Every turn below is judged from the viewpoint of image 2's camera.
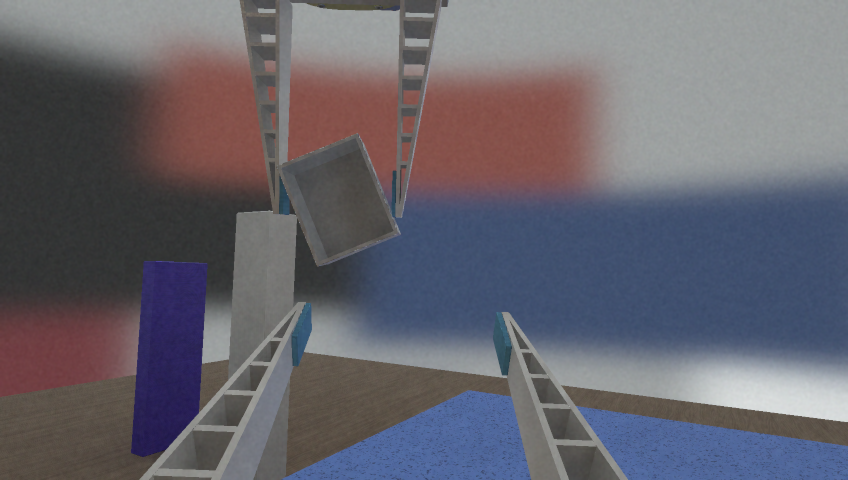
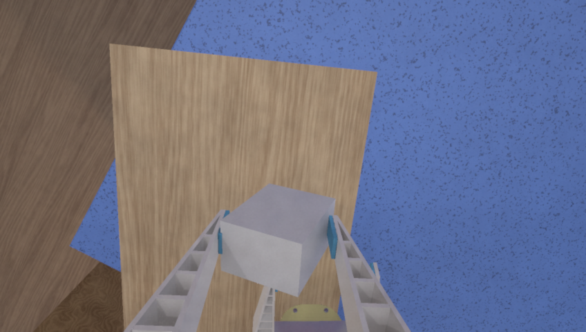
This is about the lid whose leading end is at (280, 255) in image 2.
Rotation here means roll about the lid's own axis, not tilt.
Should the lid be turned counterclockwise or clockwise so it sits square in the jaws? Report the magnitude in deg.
24° counterclockwise
